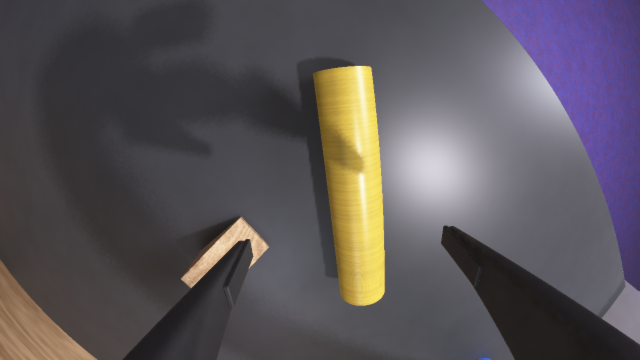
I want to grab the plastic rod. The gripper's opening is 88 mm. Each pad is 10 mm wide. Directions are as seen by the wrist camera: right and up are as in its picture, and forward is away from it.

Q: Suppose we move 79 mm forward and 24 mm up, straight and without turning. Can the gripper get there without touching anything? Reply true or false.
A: true

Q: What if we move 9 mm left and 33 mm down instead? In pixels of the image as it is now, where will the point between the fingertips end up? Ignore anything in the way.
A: (328, 309)

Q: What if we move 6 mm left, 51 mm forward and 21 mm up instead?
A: (330, 190)

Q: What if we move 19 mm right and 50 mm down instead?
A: (384, 336)

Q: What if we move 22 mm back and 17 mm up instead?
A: (357, 211)

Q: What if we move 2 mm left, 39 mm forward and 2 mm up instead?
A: (338, 225)

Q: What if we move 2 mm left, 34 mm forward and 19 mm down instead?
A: (338, 261)

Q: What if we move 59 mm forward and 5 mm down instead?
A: (339, 229)

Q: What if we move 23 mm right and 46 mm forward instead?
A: (378, 225)
